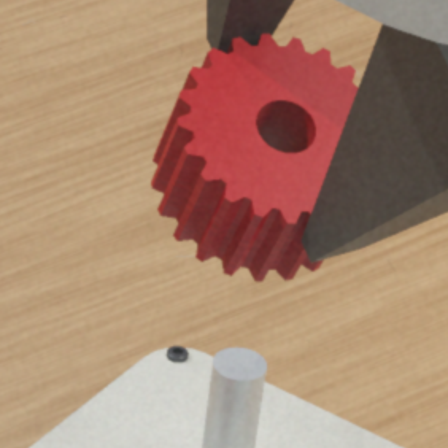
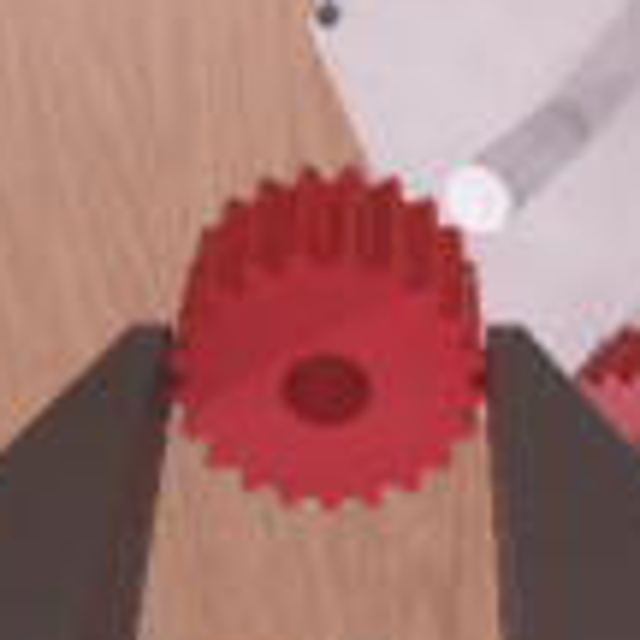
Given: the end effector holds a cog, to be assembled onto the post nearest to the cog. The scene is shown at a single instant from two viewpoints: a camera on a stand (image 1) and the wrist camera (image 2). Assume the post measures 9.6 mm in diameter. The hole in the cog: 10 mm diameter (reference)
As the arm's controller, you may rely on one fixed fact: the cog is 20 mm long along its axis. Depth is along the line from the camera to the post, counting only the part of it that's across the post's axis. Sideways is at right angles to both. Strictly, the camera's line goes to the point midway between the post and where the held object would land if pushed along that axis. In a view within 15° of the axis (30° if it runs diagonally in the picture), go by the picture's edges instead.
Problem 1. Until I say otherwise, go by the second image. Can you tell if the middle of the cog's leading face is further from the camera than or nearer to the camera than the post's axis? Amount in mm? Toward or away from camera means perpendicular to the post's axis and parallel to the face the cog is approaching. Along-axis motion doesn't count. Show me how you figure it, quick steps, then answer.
The second image: leading end at (332, 292), post at (477, 199)
The first image: leading end at (254, 188), post at (239, 363)
Let g be the gap along the axis, d the offset away from the second image's camera, and s the offset downward in the second image
s ≈ -2.8 mm
In the second image it looks 20.5 mm out along the axis: 0.55 g + 0.84 d + 0.01 s = 20.5
In the first image it looks 29.4 mm out along the axis: 0.8 g + 0.1 d - 0.59 s = 29.4
Solving: g = 34.4 mm, d = 1.9 mm
Answer: Further, 1.9 mm
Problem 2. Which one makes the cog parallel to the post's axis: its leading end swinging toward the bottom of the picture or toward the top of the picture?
Down
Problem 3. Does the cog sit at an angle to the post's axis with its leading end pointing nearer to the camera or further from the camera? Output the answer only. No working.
Further
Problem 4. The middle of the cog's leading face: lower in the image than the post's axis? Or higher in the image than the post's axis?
Higher
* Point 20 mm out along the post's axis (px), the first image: (252, 270)
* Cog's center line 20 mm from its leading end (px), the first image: (286, 126)
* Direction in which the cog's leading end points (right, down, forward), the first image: [-0.32, 0.45, 0.83]
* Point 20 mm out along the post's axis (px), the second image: (412, 255)
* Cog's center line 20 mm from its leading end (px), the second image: (326, 390)
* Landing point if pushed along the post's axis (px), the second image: (455, 192)
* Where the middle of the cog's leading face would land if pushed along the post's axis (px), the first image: (232, 352)
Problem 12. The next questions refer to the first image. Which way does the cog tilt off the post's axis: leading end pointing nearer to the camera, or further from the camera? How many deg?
Further, 26°
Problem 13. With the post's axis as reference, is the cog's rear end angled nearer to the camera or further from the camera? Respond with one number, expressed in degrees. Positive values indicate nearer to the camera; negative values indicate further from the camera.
26
